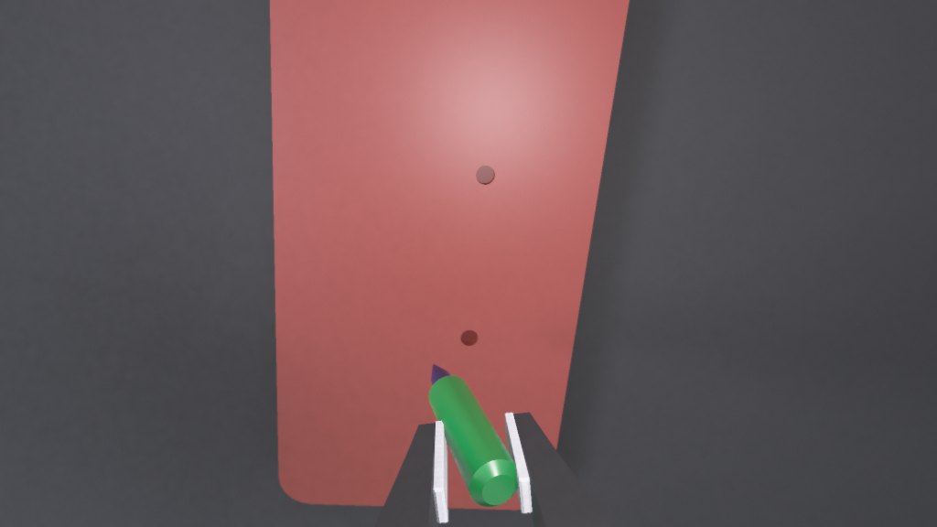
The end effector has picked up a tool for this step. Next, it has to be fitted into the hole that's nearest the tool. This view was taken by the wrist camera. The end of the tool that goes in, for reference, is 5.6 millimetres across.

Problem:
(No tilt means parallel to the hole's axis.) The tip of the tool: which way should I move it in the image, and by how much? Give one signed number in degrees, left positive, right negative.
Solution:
-13°

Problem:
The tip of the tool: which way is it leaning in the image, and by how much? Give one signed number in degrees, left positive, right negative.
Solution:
13°

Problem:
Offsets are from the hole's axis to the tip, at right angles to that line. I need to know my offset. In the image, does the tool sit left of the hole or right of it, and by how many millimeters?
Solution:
Left of it, 11.9 mm

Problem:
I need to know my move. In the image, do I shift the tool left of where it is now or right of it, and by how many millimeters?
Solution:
Right of it, 11.9 mm

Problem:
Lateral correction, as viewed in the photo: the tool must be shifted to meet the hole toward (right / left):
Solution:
Right

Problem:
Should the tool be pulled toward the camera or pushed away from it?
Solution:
pushed

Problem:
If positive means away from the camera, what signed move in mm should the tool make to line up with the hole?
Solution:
+5.0 mm
